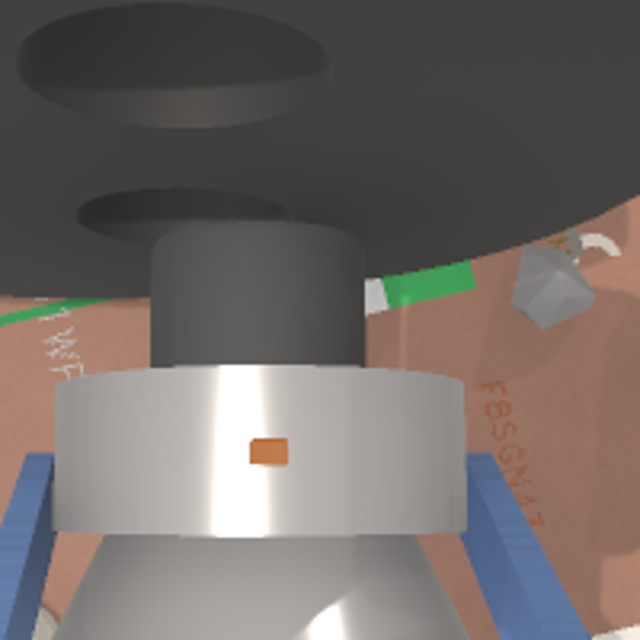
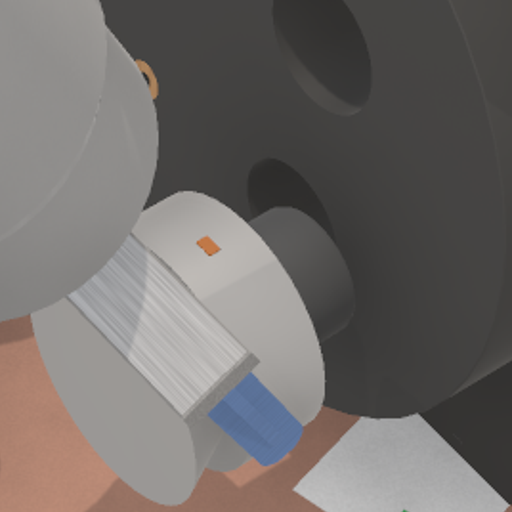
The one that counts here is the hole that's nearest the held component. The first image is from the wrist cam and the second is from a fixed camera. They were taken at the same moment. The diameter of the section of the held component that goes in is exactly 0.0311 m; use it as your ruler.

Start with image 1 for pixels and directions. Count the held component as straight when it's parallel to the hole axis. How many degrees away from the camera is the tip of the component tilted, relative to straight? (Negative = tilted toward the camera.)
-2°
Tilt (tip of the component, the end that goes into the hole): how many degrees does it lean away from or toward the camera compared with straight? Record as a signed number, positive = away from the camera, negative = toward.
-2°
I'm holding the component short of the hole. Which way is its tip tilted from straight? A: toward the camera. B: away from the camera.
A
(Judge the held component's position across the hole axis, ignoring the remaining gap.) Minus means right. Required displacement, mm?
10.6 mm
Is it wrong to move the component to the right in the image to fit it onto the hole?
Yes
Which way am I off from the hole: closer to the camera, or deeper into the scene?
Deeper into the scene.
